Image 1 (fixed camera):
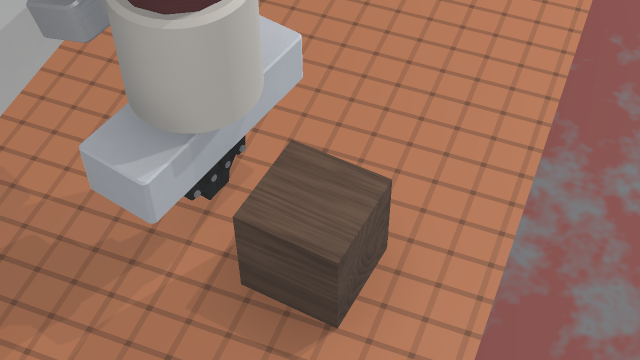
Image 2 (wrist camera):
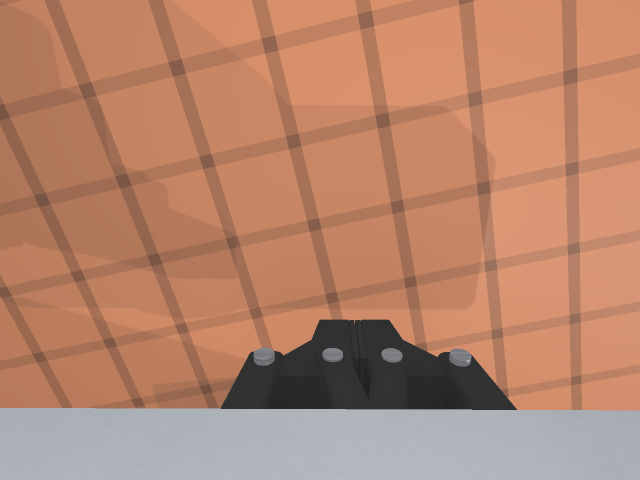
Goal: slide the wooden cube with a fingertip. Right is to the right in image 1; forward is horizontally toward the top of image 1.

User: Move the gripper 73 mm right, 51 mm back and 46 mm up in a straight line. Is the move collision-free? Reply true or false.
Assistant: false
